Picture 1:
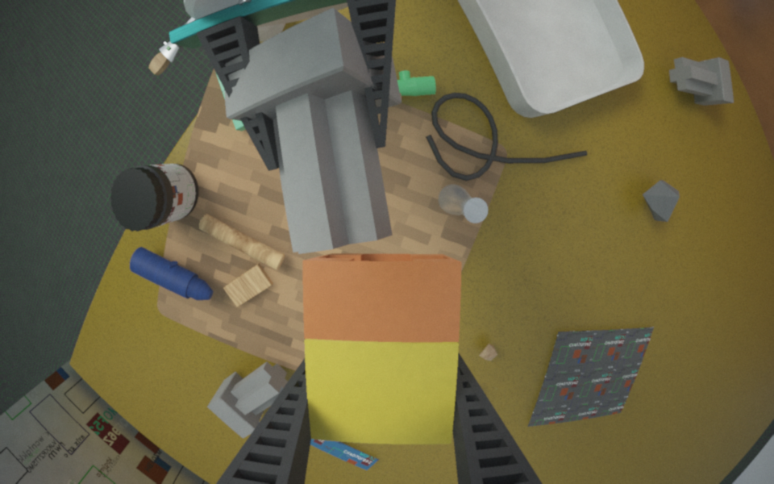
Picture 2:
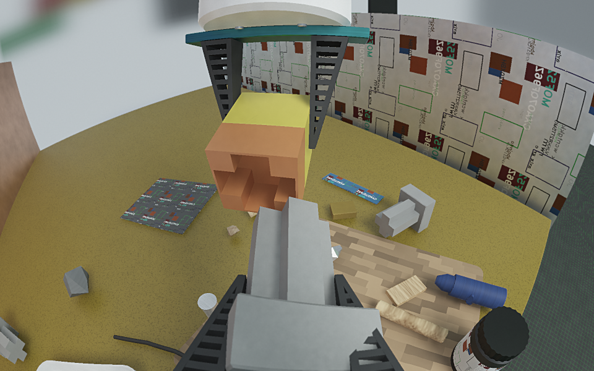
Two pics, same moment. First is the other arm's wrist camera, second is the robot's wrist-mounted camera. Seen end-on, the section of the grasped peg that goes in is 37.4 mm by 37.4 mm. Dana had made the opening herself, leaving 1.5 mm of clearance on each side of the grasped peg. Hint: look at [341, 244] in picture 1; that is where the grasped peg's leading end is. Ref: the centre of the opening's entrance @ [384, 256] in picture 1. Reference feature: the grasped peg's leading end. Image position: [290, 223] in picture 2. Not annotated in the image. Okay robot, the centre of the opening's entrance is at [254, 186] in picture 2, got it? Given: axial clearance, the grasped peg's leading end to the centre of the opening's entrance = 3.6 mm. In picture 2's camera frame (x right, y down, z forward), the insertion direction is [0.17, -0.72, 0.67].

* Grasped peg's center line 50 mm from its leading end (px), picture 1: [321, 120]
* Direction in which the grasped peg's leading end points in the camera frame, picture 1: [0.17, 0.98, 0.07]
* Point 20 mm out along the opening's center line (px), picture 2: [243, 219]
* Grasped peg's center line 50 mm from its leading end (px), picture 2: [290, 313]
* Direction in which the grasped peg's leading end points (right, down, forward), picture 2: [0.00, -0.68, 0.73]
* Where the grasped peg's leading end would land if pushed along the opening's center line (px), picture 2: [292, 217]
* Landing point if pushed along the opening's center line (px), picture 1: [341, 253]

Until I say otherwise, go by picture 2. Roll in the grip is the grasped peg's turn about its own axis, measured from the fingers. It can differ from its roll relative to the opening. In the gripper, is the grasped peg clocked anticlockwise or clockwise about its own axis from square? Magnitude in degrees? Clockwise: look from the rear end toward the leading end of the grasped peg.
Clockwise, 20°

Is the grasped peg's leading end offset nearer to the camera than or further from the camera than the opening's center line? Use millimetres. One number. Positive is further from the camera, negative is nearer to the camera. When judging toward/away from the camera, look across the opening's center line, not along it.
16.4

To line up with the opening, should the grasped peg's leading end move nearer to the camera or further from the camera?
Nearer

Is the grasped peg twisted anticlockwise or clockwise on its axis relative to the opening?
Clockwise

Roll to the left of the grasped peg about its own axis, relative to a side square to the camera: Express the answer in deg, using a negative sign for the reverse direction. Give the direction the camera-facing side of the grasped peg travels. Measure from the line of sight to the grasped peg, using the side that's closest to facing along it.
-19

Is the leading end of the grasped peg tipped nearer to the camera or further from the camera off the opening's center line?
Further

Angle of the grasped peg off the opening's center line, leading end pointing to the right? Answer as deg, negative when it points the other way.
-9

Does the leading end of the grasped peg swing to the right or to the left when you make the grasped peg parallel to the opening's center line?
Right
